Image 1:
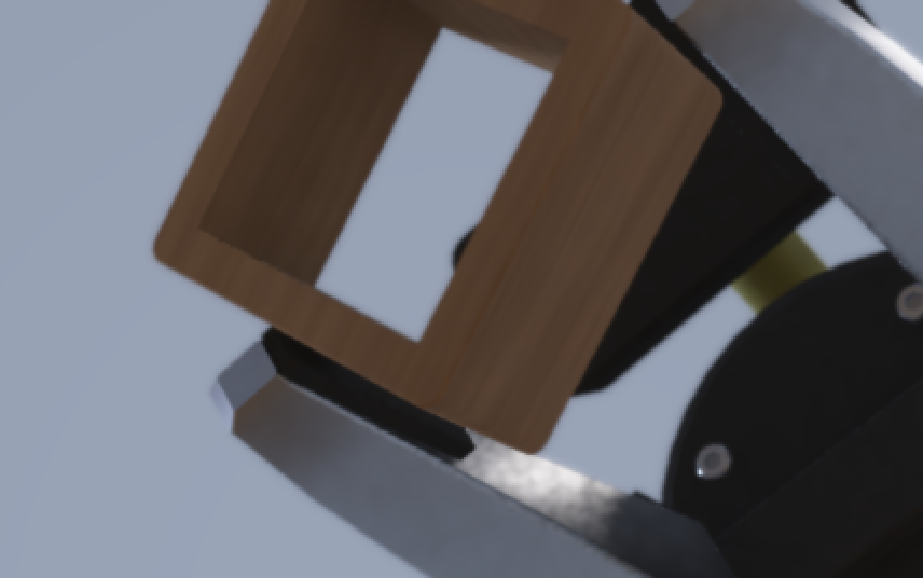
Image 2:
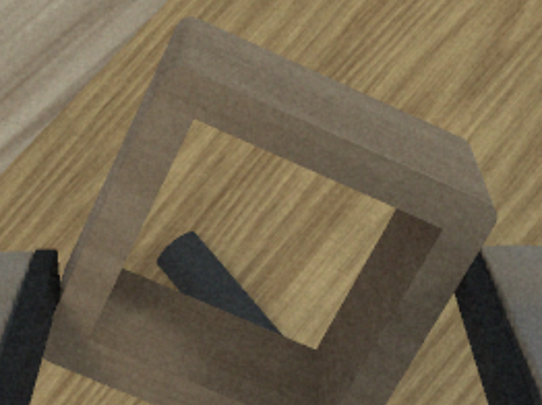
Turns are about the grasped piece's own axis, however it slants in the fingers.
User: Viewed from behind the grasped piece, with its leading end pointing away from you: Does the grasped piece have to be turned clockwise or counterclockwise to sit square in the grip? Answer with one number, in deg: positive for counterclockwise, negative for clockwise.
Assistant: 26

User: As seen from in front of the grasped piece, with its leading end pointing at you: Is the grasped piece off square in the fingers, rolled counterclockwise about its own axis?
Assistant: Yes
